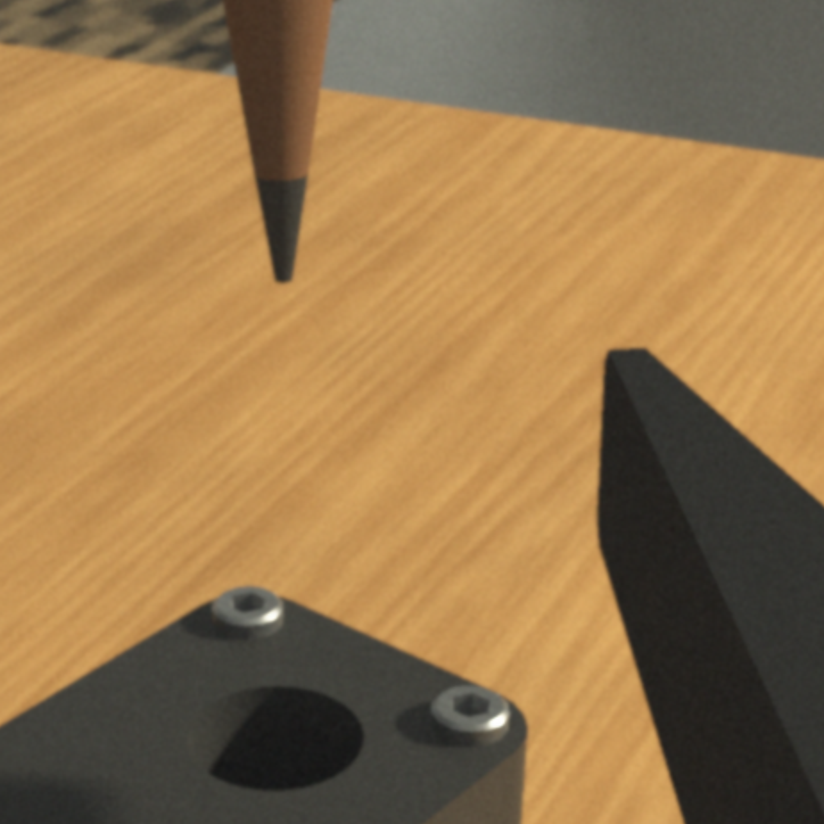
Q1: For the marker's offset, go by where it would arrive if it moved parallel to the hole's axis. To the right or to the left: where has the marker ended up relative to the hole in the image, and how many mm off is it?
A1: To the right, 1.4 mm

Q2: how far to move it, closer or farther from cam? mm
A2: closer, 3.2 mm

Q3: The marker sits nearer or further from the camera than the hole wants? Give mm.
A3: Further, 3.2 mm.

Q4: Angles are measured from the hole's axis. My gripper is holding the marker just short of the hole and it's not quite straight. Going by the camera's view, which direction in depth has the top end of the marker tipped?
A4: Away from the camera

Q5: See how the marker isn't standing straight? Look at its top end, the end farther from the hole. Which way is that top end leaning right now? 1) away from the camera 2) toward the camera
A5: 1
